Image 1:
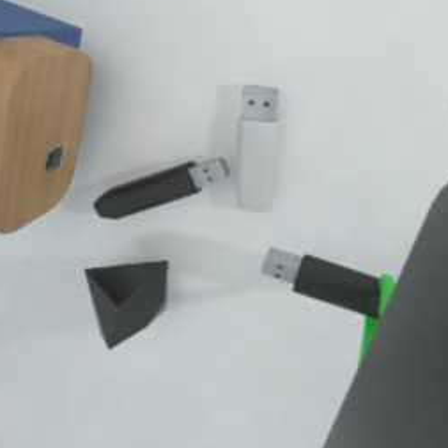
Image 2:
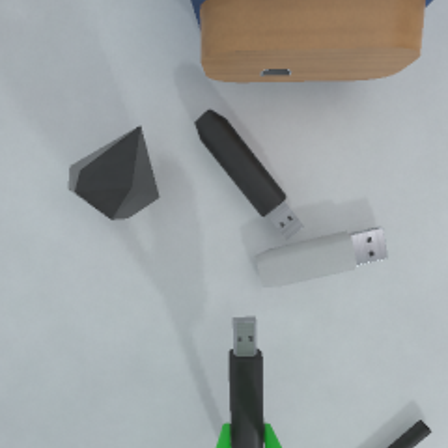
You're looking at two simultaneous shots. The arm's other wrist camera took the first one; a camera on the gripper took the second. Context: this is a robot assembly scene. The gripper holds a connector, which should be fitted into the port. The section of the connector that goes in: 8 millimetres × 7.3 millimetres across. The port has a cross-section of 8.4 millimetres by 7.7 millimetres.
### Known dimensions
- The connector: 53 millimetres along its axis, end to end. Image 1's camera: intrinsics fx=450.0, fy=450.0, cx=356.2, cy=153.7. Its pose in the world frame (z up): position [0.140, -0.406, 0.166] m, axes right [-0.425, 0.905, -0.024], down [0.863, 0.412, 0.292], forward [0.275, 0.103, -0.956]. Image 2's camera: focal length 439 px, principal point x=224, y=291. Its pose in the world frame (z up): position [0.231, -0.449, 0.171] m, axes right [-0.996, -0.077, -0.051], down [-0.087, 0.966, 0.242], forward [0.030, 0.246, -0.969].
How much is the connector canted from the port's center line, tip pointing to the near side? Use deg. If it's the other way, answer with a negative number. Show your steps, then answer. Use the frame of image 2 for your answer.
Tip at x=244, y=319
30 mm back along its center line: x=246, y=401
If it were straight, that would be at x=244, y=400
The difference has a component of 1.2 px to the near side
At about 1.37 px/mm, that's 1.2 / 1.37 = 0.9 mm
Its back end leans asin(0.9 / 30) = 2° that way, so its tip points to the far side
Answer: -2
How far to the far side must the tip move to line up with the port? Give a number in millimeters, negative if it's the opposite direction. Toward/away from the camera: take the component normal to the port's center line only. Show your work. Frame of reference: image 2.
Image 2: tip at x=244, y=319, port at x=276, y=72
Image 1: tip at x=265, y=261, port at x=54, y=159
Let g be the gap along the axis, d the offset away from image 2's camera, and s the offset to the right in image 2
s ≈ -9.0 mm
In image 2 it looks 74.6 mm out along the axis: 0.98 g + 0.21 d + 0.01 s = 74.6
In image 1 it looks 9.6 mm across the axis (down is positive): -0.51 d - 0.86 s = 9.6
Solving: g = 77.0 mm, d = -3.6 mm
Answer: 3.6
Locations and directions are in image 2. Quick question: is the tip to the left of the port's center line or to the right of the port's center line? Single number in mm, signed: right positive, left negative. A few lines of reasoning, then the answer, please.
Tip at x=244, y=319, port at x=276, y=72
Gap along the axis ≈ 77.2 mm
Pushed straight in, it lands at x=245, y=70
Its miss has a component of 30.1 px left
Scale that way ≈ 3.36 px/mm
Offset = 30.1 / 3.36 = 9.0 mm
Answer: -9.0
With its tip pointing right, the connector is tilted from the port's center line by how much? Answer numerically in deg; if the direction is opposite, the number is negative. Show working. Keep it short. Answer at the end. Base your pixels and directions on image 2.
Tip at x=244, y=319
30 mm back along its center line: x=246, y=401
If it were straight, that would be at x=244, y=400
The difference has a component of 2.3 px right
At about 2.83 px/mm, that's 2.3 / 2.83 = 0.8 mm
Its back end leans asin(0.8 / 30) = 2° that way, so its tip points left
Answer: -2
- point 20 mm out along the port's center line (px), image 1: x=113, y=179
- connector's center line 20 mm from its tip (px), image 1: x=320, y=279
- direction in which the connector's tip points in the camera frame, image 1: [-0.94, -0.32, -0.04]
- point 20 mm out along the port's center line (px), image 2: x=274, y=142
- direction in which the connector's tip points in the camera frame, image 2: [-0.03, -0.98, -0.21]
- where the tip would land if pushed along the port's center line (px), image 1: x=43, y=186
